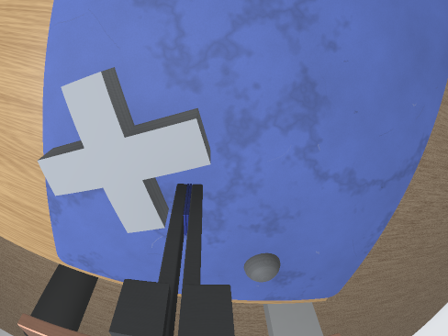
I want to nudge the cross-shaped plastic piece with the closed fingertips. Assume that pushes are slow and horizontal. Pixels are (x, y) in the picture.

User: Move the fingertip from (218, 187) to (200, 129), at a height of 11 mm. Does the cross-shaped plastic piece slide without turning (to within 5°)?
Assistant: No
